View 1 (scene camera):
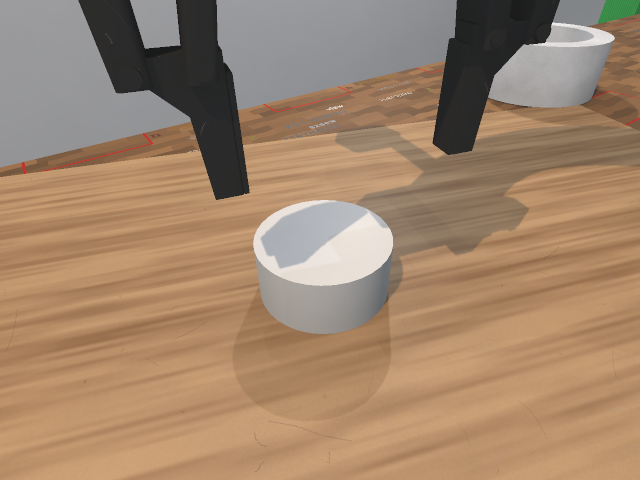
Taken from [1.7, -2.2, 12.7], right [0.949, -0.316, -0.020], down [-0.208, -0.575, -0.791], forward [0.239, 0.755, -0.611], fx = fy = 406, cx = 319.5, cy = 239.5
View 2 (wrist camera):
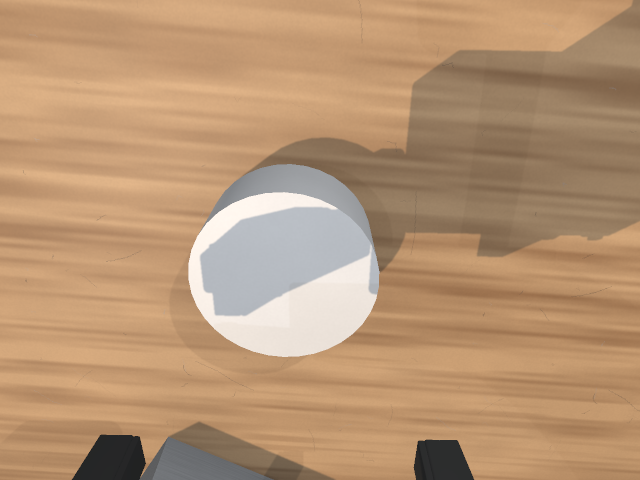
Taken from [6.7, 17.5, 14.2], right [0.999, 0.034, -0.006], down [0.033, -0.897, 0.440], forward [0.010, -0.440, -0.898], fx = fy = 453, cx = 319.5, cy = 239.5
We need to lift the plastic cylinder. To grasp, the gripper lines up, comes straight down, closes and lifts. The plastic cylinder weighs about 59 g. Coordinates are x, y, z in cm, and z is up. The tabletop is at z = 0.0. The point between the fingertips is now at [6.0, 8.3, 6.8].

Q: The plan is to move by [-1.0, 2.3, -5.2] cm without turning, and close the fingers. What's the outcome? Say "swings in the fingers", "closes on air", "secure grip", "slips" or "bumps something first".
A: bumps something first
